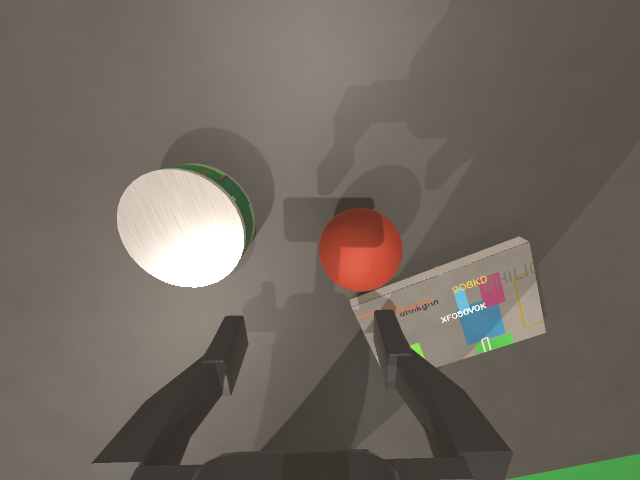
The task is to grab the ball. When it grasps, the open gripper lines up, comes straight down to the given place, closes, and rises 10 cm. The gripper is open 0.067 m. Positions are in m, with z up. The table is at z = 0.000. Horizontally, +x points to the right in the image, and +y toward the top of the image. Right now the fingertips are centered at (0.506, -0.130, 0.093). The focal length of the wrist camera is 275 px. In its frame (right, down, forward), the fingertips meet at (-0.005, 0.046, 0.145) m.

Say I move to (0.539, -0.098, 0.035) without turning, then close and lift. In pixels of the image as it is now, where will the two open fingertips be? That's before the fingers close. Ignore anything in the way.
(311, 236) and (410, 231)

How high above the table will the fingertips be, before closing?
0.035 m

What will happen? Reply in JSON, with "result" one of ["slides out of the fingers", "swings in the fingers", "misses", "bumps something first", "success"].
{"result": "success"}

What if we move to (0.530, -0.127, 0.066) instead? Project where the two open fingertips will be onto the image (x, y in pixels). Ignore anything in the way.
(295, 298) and (404, 293)

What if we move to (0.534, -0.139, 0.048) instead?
(304, 298) and (401, 294)

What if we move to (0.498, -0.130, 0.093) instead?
(230, 330) and (357, 325)

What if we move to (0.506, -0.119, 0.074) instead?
(252, 294) and (368, 289)
